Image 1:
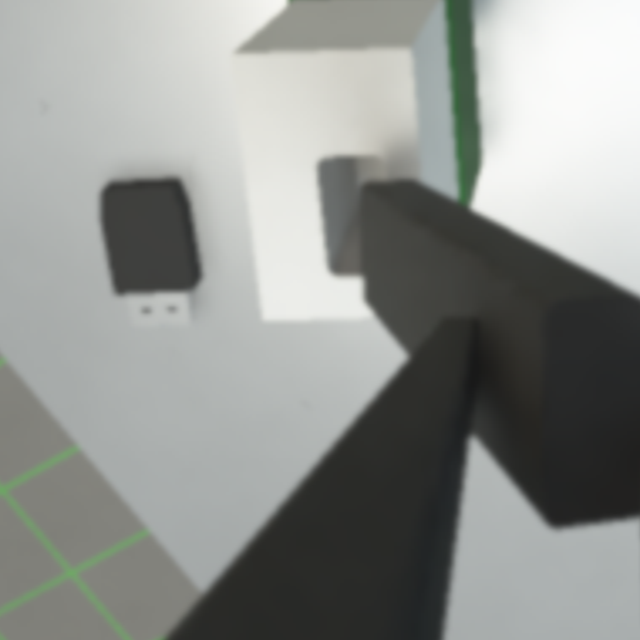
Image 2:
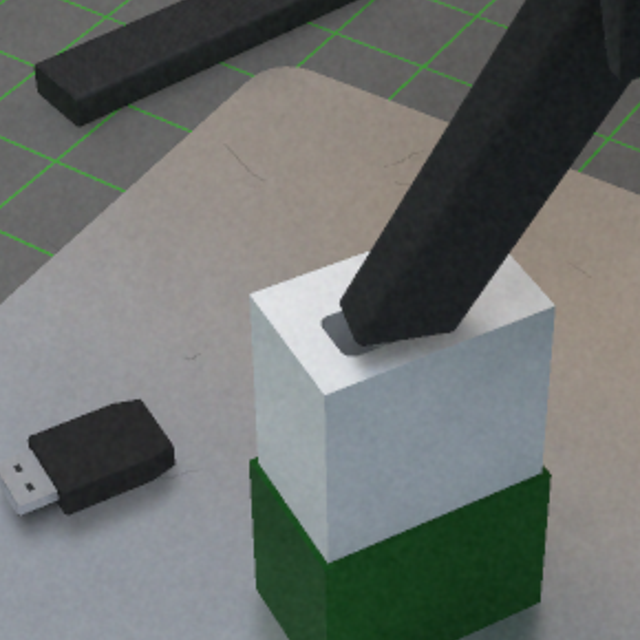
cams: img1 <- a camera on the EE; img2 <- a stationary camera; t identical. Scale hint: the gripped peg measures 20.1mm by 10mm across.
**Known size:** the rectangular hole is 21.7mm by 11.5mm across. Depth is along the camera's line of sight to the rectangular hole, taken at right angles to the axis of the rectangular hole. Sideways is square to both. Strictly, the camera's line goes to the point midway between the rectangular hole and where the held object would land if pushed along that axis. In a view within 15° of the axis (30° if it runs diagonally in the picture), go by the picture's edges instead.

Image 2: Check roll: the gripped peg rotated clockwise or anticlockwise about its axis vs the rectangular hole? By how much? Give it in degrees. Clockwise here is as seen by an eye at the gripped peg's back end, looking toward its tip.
4° clockwise

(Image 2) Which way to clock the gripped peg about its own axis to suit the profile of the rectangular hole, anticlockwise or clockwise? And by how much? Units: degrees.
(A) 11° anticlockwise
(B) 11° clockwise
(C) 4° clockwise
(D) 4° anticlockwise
D

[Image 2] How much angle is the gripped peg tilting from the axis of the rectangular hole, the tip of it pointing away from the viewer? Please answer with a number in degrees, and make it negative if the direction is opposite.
+12

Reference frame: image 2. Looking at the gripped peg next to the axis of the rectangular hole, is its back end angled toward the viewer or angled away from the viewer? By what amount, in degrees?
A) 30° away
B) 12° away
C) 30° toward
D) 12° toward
D

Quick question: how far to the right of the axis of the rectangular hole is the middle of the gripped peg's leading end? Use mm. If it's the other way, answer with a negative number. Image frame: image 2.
+2.1

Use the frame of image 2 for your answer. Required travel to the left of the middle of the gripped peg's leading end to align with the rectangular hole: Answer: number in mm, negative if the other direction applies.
+2.1

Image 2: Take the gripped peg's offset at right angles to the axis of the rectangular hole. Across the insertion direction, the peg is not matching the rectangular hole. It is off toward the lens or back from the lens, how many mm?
Toward the lens, 6.9 mm.

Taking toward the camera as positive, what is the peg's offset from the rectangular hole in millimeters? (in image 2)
6.9 mm

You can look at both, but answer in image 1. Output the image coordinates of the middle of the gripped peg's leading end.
[391, 241]

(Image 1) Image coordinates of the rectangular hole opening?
[355, 217]

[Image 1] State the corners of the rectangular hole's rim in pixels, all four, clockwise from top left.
[314, 156], [384, 154], [395, 276], [327, 278]

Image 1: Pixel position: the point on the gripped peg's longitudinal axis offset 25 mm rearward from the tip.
[423, 267]

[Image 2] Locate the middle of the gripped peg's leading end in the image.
[397, 315]

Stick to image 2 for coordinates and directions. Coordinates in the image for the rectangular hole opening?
[385, 319]

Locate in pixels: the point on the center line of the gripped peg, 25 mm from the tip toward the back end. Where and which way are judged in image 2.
[451, 234]

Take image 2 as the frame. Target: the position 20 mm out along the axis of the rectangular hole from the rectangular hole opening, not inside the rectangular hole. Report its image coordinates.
[386, 234]

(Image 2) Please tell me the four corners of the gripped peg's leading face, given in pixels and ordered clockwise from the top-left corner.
[335, 299], [436, 284], [458, 332], [356, 348]

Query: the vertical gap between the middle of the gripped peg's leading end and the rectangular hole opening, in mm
7.4

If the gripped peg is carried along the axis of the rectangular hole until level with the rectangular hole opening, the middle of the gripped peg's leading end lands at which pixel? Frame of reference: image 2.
[397, 346]

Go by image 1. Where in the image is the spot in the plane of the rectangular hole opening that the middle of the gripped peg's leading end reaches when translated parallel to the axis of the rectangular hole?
[398, 224]
